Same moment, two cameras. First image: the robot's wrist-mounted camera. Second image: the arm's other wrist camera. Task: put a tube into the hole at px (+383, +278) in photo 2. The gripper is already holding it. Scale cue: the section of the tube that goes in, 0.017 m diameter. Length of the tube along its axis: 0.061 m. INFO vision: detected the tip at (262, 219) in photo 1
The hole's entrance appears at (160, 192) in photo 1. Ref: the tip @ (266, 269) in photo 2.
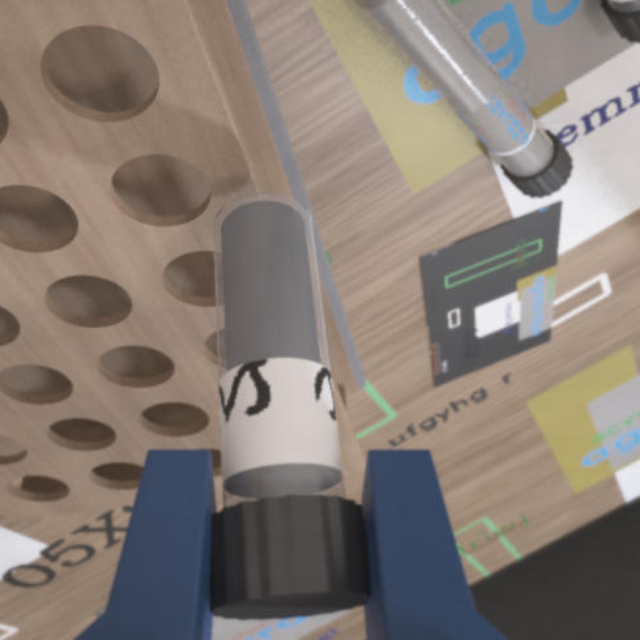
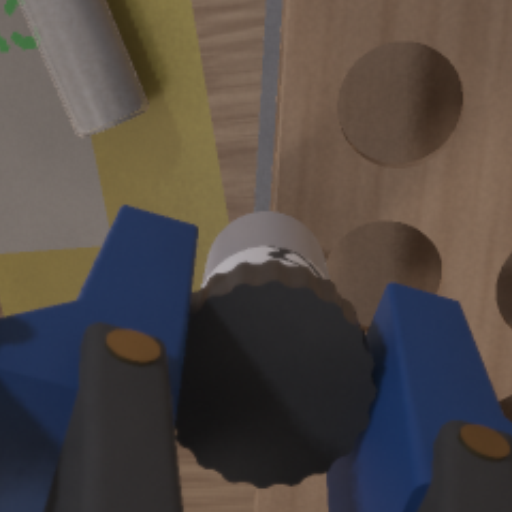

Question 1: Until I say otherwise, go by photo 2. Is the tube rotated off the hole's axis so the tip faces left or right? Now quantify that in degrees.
left, 1°
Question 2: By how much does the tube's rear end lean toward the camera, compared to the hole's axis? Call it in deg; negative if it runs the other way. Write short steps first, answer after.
Tip at (266, 269)
50 mm back along its center line: (267, 358)
If it were straight, that would be at (265, 427)
The difference has a component of 66.2 px toward the camera
At about 8.45 px/mm, that's 66.2 / 8.45 = 7.8 mm
Its rear end leans asin(7.8 / 50) = 9° that way, so its tip points away from the camera
So: 9
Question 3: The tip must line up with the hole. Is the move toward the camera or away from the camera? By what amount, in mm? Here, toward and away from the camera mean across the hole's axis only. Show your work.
Photo 2: tip at (266, 269), hole at (383, 278)
Photo 1: tip at (262, 219), hole at (160, 192)
Let g be the gap along the axis, d the offset away from photo 2's camera, and s the offset to the right in photo 2
s ≈ -16.9 mm
In photo 2 it looks -5.0 mm out along the axis: 0.36 g + 0.93 d + 0.11 s = -5.0
In photo 1 it looks 2.8 mm out along the axis: 0.7 g - 0.58 d + 0.41 s = 2.8
Solving: g = 8.4 mm, d = -6.6 mm
So: away, 6.6 mm
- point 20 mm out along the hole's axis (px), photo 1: (152, 277)
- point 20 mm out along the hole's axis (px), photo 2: (395, 329)
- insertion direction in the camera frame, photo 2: [-0.01, -0.42, 0.91]
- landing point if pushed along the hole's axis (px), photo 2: (266, 250)
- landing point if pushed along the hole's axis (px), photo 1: (261, 185)
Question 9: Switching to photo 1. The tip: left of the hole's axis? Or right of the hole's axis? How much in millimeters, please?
right, 18.0 mm
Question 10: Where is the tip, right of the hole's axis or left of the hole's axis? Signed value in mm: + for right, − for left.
18.0
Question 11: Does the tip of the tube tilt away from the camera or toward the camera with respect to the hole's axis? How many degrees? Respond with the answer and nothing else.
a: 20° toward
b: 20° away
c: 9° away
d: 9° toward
d
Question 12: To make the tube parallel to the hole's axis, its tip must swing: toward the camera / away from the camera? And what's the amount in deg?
away, 9°
